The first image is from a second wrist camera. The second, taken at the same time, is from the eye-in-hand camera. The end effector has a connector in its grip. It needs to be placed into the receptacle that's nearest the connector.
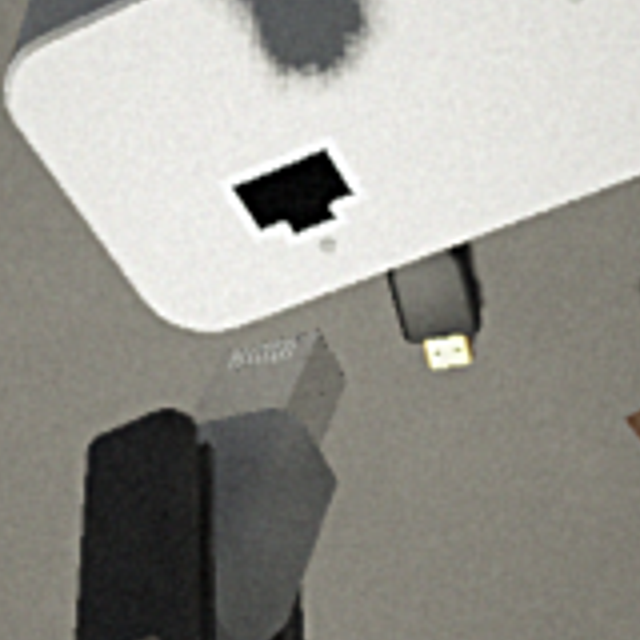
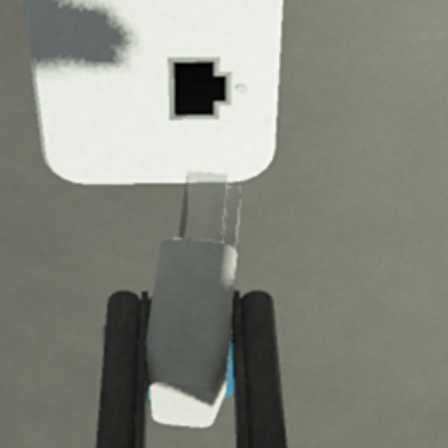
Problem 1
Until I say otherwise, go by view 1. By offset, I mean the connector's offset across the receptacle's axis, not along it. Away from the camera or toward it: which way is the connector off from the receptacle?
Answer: away

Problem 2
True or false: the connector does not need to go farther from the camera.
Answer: True

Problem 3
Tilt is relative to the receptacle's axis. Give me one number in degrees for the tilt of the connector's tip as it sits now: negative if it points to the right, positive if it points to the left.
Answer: -13°

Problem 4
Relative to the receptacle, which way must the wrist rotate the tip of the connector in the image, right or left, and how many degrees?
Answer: Left, 13 degrees

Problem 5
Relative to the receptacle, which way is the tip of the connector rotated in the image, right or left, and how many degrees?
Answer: Right, 13 degrees

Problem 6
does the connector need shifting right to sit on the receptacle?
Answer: no

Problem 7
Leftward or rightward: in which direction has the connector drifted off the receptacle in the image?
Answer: Rightward
